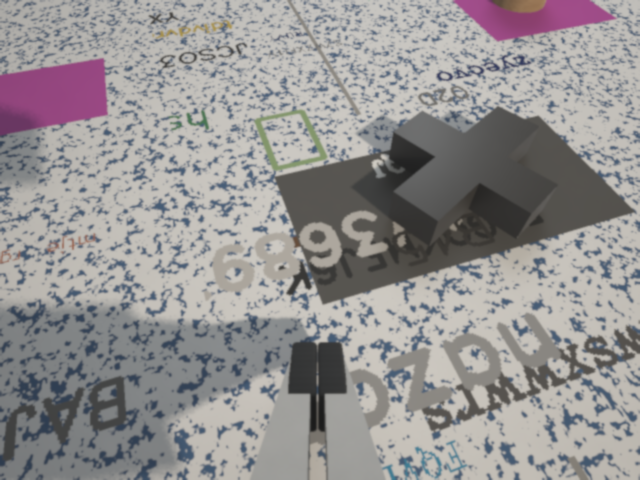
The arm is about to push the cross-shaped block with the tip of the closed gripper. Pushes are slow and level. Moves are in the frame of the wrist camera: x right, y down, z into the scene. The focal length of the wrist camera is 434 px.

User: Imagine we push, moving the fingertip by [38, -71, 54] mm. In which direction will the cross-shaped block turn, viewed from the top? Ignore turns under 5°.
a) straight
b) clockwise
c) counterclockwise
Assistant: b
